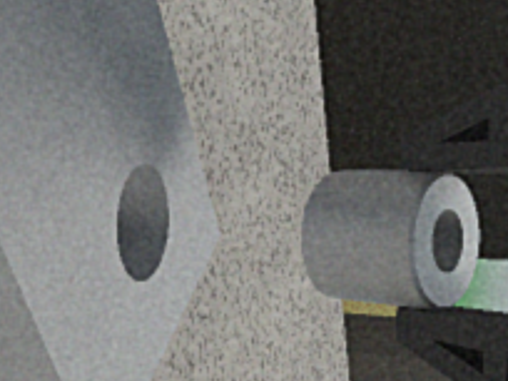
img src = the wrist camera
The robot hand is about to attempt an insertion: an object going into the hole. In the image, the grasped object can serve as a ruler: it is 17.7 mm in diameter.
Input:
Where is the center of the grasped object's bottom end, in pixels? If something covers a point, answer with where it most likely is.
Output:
(339, 234)
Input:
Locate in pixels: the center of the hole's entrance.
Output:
(144, 222)
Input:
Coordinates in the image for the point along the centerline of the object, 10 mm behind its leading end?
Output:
(403, 238)
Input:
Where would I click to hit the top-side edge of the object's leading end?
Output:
(341, 171)
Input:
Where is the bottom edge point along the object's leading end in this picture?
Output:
(336, 298)
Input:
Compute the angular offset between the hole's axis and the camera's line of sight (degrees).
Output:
64
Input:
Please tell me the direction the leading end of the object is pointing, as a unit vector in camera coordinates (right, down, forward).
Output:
[-0.70, -0.01, 0.71]
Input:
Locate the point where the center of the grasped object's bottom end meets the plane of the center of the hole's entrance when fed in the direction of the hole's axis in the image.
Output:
(146, 225)
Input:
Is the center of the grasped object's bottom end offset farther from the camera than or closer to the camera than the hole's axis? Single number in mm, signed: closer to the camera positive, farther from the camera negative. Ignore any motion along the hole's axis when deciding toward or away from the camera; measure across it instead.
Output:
-0.7
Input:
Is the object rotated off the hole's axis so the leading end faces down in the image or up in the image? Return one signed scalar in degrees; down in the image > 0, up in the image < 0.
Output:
0
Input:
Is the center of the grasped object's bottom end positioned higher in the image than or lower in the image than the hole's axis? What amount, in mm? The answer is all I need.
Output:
0.5 mm lower
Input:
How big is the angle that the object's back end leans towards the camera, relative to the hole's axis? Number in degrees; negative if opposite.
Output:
20
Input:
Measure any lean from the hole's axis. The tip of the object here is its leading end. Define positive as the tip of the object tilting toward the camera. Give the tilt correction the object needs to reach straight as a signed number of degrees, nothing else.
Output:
20
